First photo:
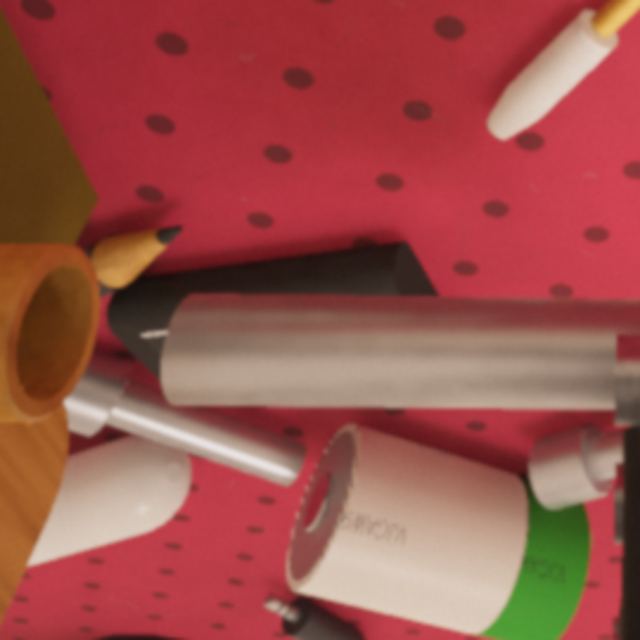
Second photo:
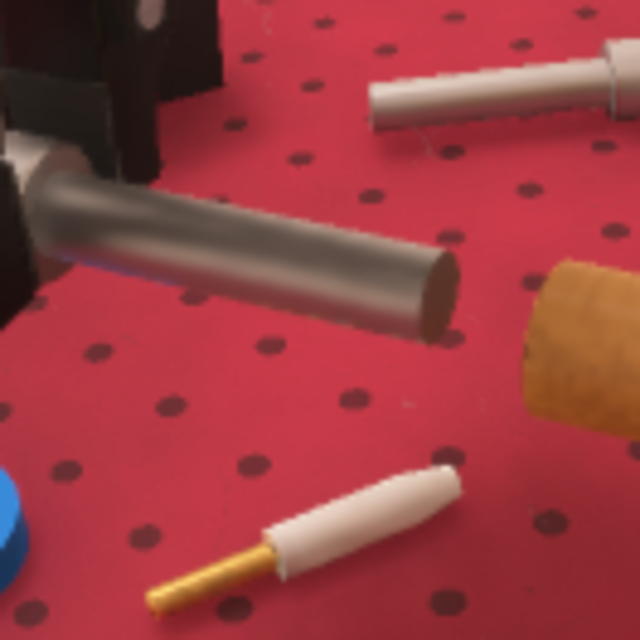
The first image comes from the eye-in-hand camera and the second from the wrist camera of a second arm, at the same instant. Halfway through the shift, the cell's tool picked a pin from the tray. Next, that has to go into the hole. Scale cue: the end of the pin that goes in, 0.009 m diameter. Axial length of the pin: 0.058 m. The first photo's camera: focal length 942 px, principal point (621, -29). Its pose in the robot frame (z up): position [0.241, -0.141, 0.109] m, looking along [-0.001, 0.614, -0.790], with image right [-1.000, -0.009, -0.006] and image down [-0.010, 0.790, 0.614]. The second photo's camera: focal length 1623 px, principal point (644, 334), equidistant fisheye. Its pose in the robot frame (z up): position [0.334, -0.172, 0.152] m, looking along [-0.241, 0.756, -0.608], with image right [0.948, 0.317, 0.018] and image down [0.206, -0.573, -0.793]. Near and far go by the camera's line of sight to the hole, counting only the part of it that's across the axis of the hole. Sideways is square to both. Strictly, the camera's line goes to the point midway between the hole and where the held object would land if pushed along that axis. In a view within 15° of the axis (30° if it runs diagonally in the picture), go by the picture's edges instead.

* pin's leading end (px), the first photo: (186, 348)
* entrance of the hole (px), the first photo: (57, 330)
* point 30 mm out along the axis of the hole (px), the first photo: (399, 334)
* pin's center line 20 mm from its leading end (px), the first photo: (414, 350)
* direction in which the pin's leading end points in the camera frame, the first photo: [-1.00, -0.01, 0.00]
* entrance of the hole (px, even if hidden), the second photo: (549, 338)
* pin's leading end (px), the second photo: (439, 298)
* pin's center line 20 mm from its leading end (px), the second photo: (253, 257)
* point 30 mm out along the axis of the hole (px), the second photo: (259, 273)
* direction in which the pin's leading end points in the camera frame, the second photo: [0.95, 0.21, -0.24]
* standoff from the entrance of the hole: 11 mm
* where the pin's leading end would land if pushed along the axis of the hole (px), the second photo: (553, 323)
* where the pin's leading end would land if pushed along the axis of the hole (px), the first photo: (57, 347)

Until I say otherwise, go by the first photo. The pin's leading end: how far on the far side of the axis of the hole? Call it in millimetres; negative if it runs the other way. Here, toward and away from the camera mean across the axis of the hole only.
1

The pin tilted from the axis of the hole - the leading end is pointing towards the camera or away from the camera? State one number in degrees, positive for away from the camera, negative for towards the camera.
0

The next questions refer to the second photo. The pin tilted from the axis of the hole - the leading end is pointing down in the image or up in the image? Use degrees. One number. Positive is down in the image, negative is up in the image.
0
